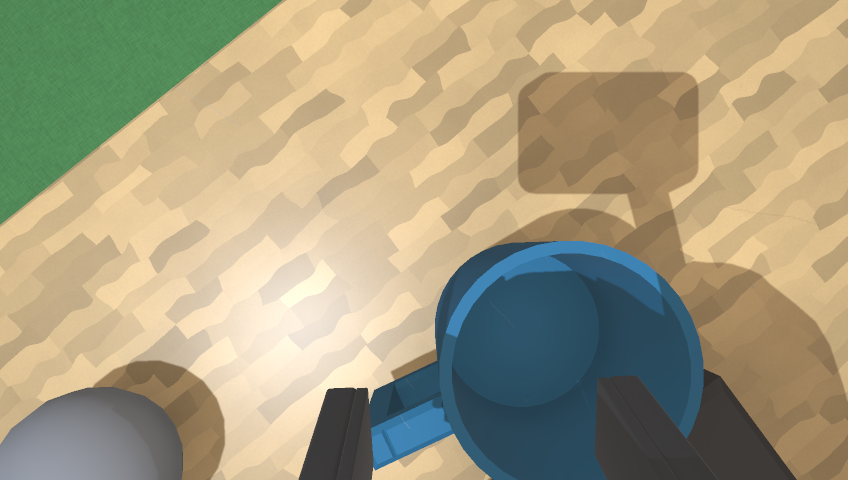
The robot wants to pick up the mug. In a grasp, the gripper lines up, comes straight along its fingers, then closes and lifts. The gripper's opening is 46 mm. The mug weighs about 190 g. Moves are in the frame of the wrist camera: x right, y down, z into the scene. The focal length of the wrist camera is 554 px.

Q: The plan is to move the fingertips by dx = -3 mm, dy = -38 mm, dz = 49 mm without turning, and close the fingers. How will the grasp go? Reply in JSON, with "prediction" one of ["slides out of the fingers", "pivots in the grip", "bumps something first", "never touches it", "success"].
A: {"prediction": "bumps something first"}
